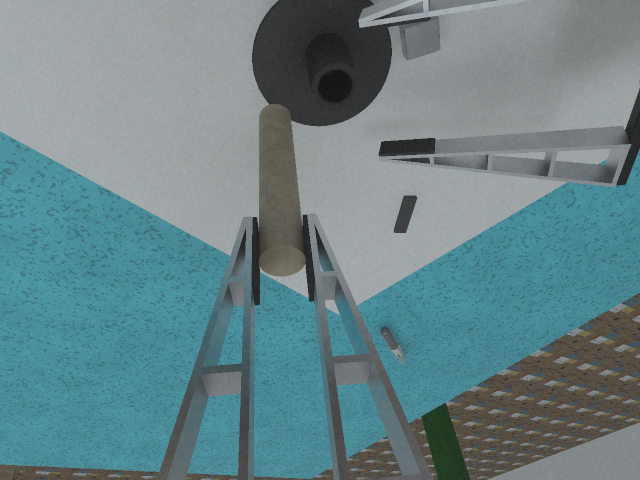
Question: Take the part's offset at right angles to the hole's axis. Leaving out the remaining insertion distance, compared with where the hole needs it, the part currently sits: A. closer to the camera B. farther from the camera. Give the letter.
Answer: B
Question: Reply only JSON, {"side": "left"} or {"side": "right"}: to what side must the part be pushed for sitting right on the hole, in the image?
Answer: {"side": "right"}
